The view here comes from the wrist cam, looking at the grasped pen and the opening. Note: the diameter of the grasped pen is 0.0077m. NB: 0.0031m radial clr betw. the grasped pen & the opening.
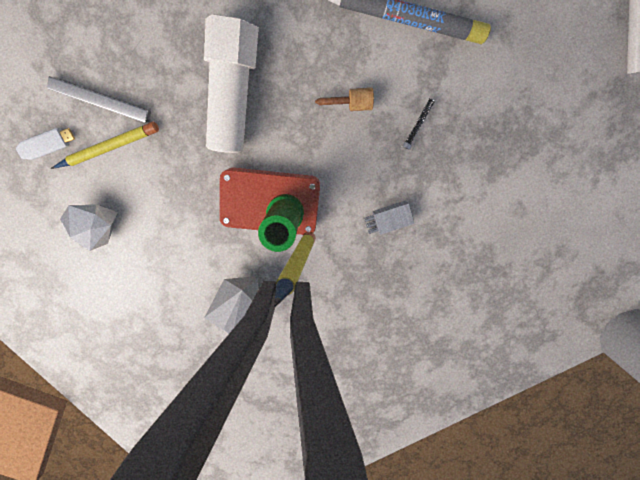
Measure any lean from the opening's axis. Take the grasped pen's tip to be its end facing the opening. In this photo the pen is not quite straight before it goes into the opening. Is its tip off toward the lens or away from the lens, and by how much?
Away from the lens, 2°

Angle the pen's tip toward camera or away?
toward

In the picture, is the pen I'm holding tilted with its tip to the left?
No

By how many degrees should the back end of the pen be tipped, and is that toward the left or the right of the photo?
6°, toward the right.

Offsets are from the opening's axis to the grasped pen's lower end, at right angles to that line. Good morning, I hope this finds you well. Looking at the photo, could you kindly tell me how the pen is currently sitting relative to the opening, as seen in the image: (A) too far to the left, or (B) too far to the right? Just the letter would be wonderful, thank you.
B

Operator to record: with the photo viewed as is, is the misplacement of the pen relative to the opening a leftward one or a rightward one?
Rightward

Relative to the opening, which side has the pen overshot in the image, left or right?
Right
